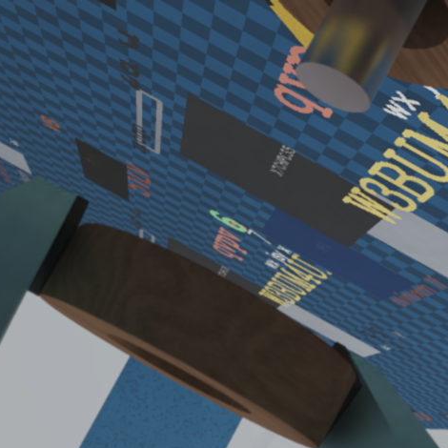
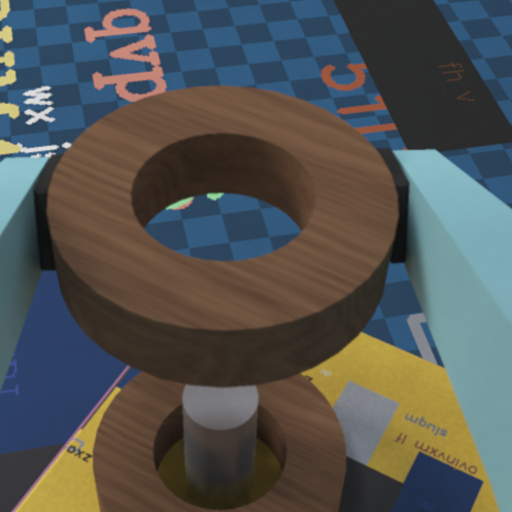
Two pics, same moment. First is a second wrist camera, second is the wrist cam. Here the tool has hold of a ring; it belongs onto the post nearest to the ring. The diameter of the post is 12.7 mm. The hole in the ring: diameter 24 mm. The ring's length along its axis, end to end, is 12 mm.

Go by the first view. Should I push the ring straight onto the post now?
Yes. It's lined up and straight, so push it straight on.
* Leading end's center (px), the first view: (216, 304)
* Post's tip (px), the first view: (332, 88)
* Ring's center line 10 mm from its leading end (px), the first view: (183, 364)
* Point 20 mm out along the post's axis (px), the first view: (271, 199)
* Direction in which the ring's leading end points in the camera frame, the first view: [0.48, -0.87, 0.11]
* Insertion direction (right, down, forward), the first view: [0.47, -0.87, 0.11]
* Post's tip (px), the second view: (220, 397)
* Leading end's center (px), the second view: (222, 253)
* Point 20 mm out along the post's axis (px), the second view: (221, 322)
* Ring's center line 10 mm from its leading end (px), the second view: (223, 201)
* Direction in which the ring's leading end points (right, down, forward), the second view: [-0.03, 0.70, 0.72]
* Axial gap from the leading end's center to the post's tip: 38.3 mm
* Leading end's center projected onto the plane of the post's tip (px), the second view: (221, 409)
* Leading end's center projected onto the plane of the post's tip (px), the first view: (337, 83)
